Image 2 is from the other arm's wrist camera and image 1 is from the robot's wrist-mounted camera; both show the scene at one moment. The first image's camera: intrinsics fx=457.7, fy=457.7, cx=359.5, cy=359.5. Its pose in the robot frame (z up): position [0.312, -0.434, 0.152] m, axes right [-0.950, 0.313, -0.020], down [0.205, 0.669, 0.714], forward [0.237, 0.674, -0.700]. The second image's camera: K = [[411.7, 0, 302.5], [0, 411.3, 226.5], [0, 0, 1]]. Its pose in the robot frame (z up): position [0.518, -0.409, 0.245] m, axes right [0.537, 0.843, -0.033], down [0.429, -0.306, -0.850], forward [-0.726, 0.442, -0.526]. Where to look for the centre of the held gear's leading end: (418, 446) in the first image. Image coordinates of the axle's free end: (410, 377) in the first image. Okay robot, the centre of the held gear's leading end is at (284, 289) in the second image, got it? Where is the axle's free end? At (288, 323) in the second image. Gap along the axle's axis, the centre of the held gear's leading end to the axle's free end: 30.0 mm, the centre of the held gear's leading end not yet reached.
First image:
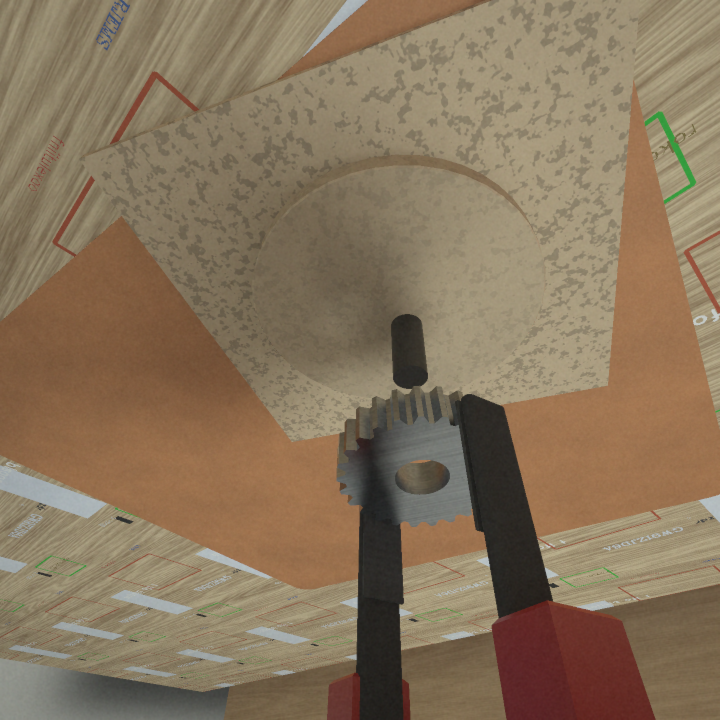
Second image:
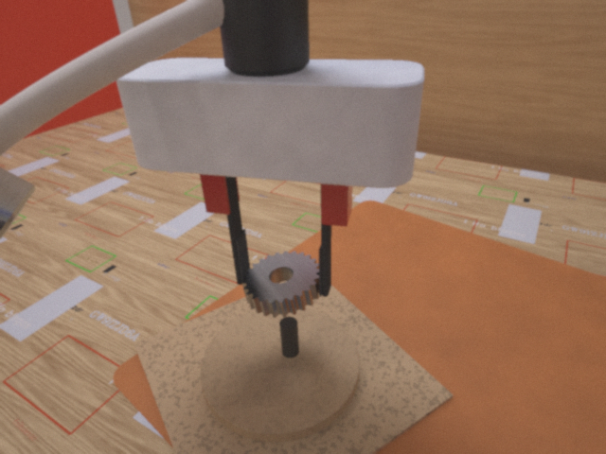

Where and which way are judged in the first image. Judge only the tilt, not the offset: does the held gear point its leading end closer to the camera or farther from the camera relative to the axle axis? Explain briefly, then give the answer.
If it were straight, the held gear would be seen about 56° from end-on
It's seen about 49° from end-on
Its rear end leans 56 - 49 = 7° closer to the camera, so its leading end points farther from the camera
Answer: Farther

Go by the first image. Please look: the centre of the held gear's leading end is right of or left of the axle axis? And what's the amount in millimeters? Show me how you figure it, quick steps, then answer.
Leading end at (418, 446), axle at (410, 377)
Gap along the axis ≈ 30.0 mm
Pushed straight on, it lands at (412, 376)
Its miss has a component of 2.1 px right
Scale that way ≈ 2.78 px/mm
Offset = 2.1 / 2.78 = 0.8 mm
Answer: 0.8 mm right

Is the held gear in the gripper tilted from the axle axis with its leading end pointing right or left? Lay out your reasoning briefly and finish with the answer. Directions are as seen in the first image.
Leading end at (418, 446)
10 mm back along its center line: (421, 471)
If it were straight, that would be at (420, 474)
The difference has a component of 1.3 px right
At about 3.37 px/mm, that's 1.3 / 3.37 = 0.4 mm
Its rear end leans asin(0.4 / 10) = 2° that way, so its leading end points left
Answer: Left
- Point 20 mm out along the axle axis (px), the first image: (413, 422)
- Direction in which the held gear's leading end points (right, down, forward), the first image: [0.00, -0.61, 0.79]
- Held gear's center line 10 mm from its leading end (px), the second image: (281, 277)
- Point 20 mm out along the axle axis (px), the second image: (287, 301)
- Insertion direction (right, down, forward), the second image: [0.03, 0.85, 0.53]
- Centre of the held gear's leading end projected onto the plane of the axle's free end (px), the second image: (287, 322)
